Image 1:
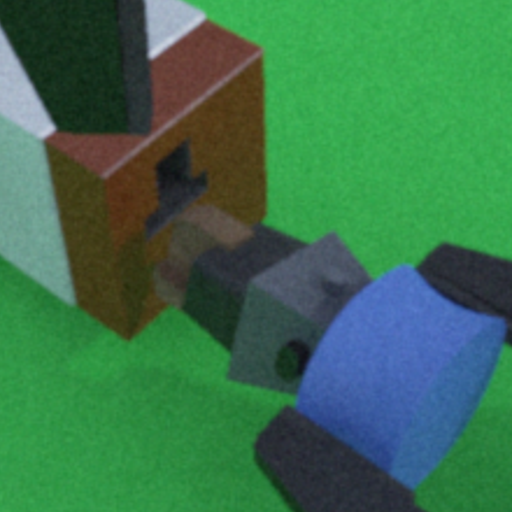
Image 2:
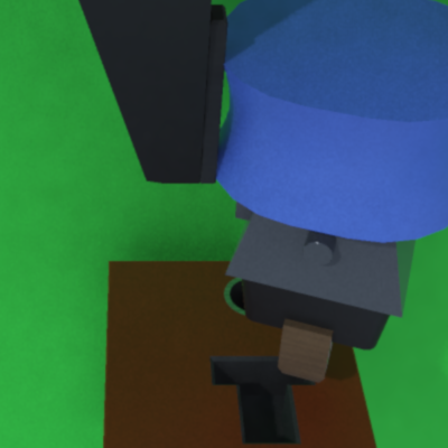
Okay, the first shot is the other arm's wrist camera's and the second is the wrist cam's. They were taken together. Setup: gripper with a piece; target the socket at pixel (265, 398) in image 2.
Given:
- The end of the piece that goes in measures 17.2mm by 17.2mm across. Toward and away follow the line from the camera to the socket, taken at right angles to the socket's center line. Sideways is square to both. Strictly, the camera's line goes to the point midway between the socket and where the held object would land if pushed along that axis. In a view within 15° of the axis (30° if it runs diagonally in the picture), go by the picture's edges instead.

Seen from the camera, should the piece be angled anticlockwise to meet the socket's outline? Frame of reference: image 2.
Yes
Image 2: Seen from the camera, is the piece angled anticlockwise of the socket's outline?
No
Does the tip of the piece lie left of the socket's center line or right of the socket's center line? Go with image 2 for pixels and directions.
right
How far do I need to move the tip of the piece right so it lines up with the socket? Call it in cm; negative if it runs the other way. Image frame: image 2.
-0.6
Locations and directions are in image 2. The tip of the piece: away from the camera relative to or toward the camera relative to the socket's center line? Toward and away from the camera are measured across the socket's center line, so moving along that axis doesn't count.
away
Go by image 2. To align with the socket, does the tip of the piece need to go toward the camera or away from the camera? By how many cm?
toward, 0.7 cm
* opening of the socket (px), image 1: (175, 183)
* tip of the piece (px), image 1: (180, 239)
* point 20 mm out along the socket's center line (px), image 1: (248, 228)
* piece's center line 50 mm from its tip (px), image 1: (381, 366)
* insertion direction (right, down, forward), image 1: [-0.77, -0.43, 0.47]
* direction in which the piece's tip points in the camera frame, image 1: [-0.78, -0.43, 0.46]
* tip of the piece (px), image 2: (308, 348)
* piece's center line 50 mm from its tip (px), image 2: (344, 130)
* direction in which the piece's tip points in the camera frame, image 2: [0.01, 0.78, 0.63]
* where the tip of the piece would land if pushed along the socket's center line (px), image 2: (303, 376)
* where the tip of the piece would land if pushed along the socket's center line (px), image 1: (151, 220)
